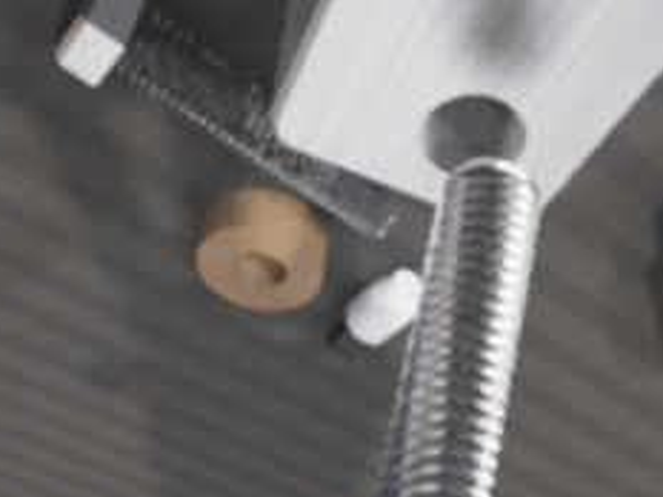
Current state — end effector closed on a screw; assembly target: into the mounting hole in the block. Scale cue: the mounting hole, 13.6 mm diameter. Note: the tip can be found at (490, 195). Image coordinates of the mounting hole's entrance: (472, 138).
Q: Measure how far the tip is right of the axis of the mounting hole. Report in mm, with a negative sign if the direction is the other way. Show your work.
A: Tip at (490, 195), mounting hole at (472, 138)
Gap along the axis ≈ 12.0 mm
Pushed straight in, it lands at (496, 118)
Its miss has a component of 22.2 px right
Scale that way ≈ 8.06 px/mm
Offset = 22.2 / 8.06 = 2.8 mm
Answer: 2.8
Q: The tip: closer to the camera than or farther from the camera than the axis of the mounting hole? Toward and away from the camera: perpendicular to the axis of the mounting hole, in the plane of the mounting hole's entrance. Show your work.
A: Tip at (490, 195), mounting hole at (472, 138)
Gap along the axis ≈ 12.0 mm
Pushed straight in, it lands at (496, 118)
Its miss has a component of 20.4 px closer to the camera
Scale that way ≈ 6.4 px/mm
Offset = 20.4 / 6.4 = 3.2 mm
Answer: closer
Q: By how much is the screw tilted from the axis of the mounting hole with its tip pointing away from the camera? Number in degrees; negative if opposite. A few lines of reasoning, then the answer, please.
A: If it were straight, the screw would be seen about 47° from end-on
It's seen about 45° from end-on
Its back end leans 47 - 45 = 2° closer to the camera, so its tip points farther from the camera
Answer: 2
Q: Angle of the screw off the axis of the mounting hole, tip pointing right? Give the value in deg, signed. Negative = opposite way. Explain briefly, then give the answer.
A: Tip at (490, 195)
30 mm back along its center line: (451, 404)
If it were straight, that would be at (476, 414)
The difference has a component of 26.0 px left
At about 9.26 px/mm, that's 26.0 / 9.26 = 2.8 mm
Its back end leans asin(2.8 / 30) = 5° that way, so its tip points right
Answer: 5
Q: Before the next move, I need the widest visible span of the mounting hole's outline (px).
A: 108
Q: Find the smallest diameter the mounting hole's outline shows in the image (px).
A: 84
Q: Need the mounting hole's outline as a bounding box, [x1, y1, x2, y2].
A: [418, 94, 526, 178]
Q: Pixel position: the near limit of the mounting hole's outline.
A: (475, 94)
